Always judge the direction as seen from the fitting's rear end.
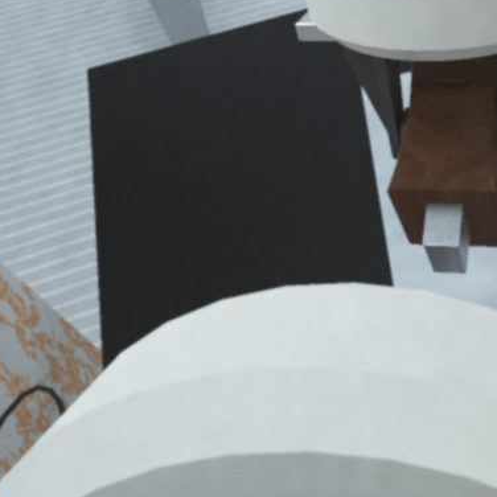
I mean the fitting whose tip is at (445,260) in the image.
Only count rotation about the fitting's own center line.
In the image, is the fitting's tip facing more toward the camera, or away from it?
Toward

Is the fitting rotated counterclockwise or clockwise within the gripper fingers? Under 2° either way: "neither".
neither
